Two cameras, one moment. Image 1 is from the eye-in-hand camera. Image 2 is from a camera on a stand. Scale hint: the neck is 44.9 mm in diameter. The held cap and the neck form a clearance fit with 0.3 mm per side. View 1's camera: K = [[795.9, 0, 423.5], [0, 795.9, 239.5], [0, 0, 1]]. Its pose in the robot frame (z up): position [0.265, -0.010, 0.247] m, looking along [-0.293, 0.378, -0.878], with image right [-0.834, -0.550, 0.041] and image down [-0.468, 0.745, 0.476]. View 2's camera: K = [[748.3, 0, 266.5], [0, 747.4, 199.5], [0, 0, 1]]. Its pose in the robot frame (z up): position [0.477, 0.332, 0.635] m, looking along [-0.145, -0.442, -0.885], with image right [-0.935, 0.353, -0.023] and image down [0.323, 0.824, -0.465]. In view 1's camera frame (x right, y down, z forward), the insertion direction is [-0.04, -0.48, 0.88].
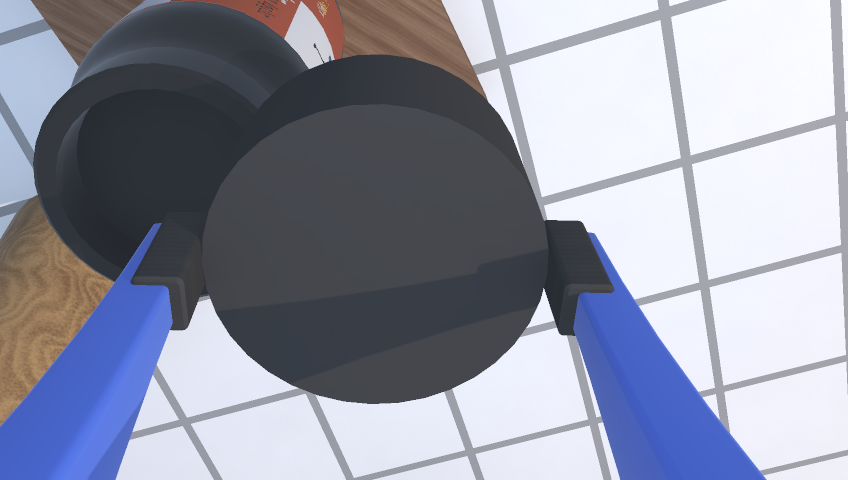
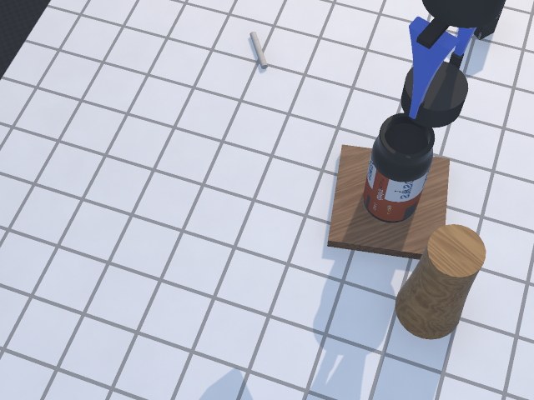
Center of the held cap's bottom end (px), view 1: (378, 197)
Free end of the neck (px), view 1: (166, 191)
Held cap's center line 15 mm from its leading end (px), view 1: (377, 239)
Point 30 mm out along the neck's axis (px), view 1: (114, 282)
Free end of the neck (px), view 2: (407, 135)
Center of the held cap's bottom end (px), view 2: (431, 102)
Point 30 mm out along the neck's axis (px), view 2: (412, 114)
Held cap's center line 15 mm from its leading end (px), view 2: (434, 91)
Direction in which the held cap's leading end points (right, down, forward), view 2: [0.02, 0.46, 0.89]
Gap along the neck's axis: 2.9 mm
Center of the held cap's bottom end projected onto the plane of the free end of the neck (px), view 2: (430, 104)
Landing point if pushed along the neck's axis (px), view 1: (378, 190)

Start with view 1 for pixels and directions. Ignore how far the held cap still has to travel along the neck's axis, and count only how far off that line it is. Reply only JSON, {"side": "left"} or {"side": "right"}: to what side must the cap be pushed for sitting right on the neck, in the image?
{"side": "left"}

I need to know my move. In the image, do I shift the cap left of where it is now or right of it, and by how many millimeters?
Left of it, 34.8 mm
